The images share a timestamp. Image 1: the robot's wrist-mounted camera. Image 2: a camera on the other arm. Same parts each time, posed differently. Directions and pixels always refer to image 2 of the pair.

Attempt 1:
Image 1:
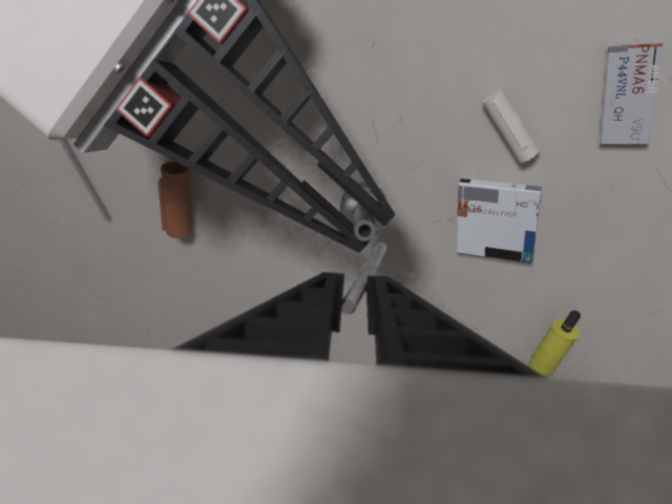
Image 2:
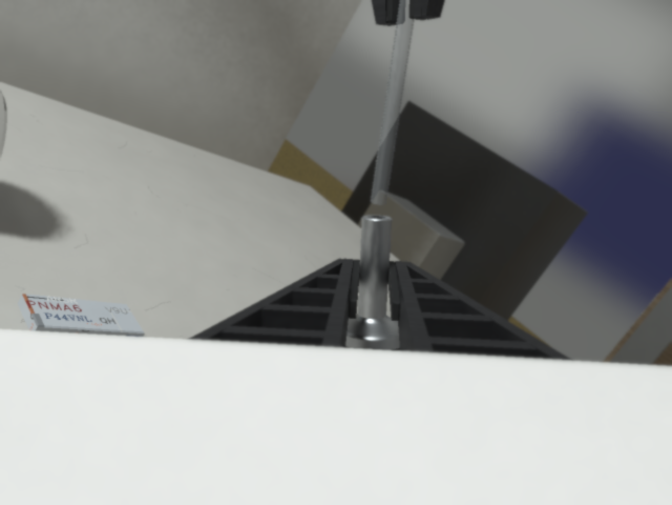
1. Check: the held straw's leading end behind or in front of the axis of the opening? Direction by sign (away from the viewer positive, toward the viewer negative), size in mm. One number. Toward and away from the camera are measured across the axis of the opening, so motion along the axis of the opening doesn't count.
9.3
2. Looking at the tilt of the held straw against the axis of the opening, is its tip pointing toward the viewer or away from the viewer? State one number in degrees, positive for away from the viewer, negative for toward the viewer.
8

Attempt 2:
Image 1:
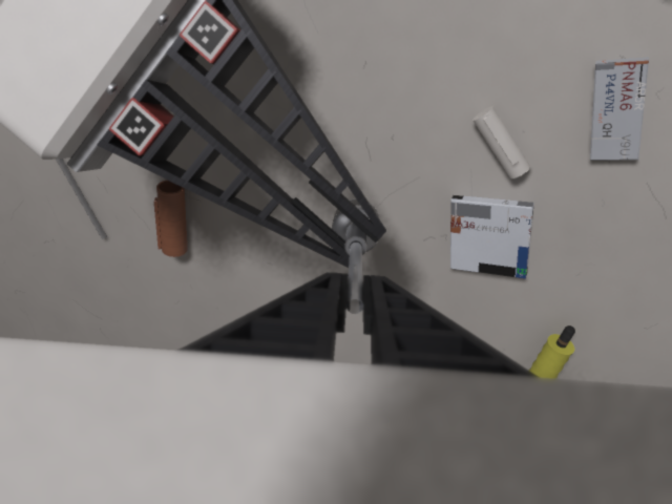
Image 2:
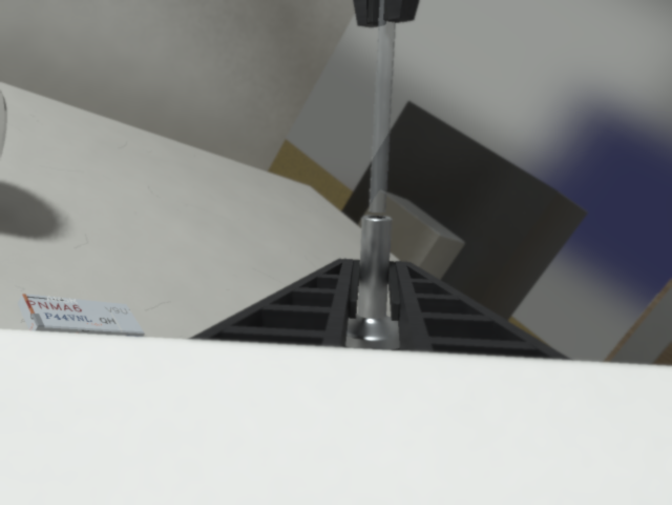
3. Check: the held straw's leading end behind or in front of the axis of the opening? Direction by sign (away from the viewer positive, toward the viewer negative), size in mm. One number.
0.0
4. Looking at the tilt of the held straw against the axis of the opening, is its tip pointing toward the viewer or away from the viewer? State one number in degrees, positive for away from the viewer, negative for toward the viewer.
0
